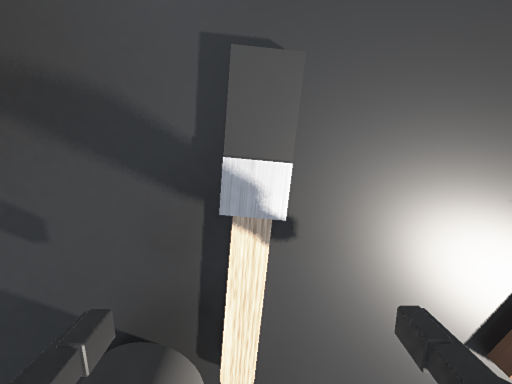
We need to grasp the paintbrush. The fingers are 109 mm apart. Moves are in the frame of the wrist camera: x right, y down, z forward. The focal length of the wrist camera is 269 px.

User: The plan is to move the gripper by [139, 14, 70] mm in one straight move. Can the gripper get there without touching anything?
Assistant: No.
